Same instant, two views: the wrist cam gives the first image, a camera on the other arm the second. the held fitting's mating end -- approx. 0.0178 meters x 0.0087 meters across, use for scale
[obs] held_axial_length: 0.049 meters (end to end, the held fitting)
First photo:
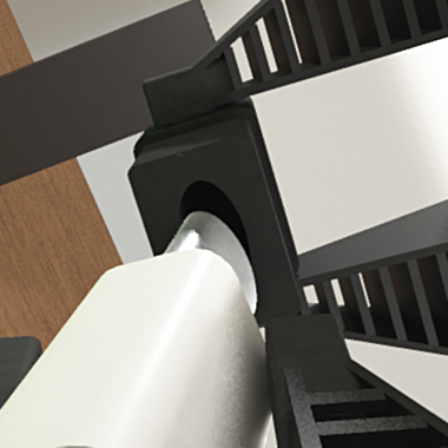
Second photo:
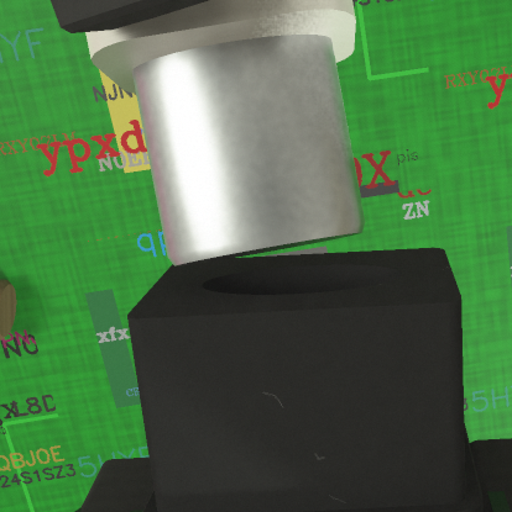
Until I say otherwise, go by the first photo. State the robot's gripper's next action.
Tilt the held fitting's tail end 12° to the right and 12° nearer to the camera, pivoting on its tip. Turn it 4° clockwise, as seen from its tail end. Move the held fitting 0.9 mm to the left and 2.6 mm nearer to the camera. Then slide it straight in.
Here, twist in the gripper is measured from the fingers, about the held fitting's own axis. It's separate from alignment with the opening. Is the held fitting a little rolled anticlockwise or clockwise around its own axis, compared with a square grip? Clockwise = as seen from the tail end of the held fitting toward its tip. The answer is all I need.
Anticlockwise
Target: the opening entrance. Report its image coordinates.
(215, 241)
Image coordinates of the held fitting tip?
(220, 265)
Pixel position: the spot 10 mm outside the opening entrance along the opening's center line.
(213, 263)
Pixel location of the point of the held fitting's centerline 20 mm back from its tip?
(180, 352)
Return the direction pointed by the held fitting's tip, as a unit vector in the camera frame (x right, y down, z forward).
[0.27, -0.37, 0.89]
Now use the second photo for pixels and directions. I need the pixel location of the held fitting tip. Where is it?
(269, 249)
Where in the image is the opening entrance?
(302, 278)
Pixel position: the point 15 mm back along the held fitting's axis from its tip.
(237, 83)
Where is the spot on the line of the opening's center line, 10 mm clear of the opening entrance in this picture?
(293, 168)
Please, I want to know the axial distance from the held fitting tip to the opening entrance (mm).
2.9
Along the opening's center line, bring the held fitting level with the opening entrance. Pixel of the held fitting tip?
(272, 280)
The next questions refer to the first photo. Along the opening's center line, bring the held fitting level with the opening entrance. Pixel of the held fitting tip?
(220, 259)
